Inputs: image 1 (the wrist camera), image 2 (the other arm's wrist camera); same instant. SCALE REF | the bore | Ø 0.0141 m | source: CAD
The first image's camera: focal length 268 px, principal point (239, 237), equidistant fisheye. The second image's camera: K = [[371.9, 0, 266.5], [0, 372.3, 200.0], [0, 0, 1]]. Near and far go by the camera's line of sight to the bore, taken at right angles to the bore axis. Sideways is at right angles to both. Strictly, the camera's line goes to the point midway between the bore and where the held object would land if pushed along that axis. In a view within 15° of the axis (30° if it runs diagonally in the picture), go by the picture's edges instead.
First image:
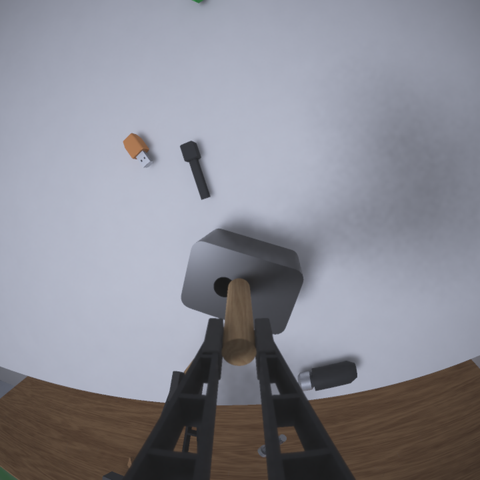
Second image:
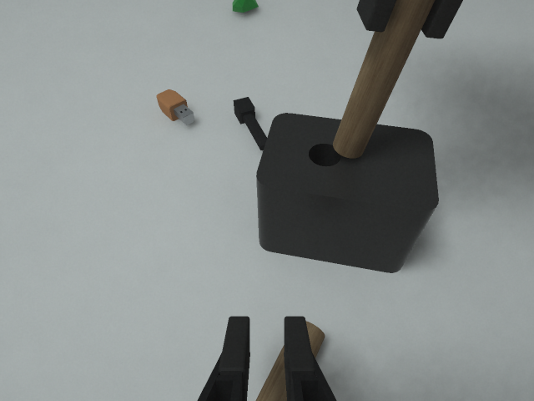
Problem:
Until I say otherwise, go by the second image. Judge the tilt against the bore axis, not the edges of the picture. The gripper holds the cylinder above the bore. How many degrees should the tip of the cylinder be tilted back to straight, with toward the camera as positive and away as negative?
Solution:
-3°

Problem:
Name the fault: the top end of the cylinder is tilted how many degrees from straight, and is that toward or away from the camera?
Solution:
3 degrees away from the camera

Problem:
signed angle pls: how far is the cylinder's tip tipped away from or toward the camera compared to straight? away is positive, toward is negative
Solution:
-3°

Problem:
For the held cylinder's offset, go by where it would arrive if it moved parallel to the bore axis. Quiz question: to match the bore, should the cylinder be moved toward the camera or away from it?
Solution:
Toward it

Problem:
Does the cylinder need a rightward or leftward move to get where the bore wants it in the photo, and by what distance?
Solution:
Leftward, 9.1 mm

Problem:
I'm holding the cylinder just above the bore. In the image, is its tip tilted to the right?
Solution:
No

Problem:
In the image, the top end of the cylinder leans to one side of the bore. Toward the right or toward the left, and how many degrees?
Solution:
Toward the right, 8°
